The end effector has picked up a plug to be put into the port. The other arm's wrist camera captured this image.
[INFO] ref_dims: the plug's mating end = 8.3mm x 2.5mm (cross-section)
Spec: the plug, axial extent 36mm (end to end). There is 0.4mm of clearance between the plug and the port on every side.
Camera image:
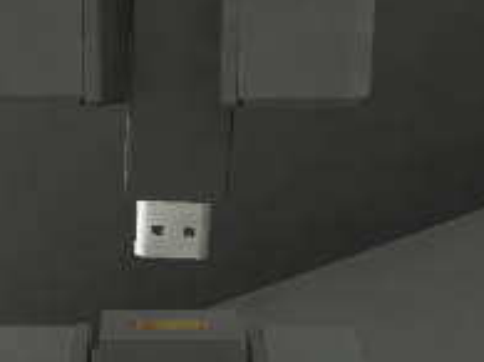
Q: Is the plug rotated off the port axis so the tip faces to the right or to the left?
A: Left
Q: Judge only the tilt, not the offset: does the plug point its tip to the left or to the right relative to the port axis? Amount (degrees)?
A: 3° left
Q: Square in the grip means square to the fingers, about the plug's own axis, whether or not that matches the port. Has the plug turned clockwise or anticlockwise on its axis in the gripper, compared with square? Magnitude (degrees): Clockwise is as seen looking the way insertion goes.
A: 17° anticlockwise
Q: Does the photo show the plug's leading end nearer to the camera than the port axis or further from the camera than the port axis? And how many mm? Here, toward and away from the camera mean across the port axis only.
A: 3.1 mm further
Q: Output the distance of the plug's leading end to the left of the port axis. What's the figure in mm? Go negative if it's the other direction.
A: -0.1
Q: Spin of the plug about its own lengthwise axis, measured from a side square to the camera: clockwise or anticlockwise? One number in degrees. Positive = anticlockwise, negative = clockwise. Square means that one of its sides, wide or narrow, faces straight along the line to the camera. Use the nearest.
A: 3
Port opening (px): (169, 324)
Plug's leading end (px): (170, 256)
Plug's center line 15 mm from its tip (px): (179, 124)
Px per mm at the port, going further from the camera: 3.0
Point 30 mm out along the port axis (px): (171, 54)
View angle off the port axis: 70°
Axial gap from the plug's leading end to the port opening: 7.2 mm
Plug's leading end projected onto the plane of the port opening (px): (170, 315)
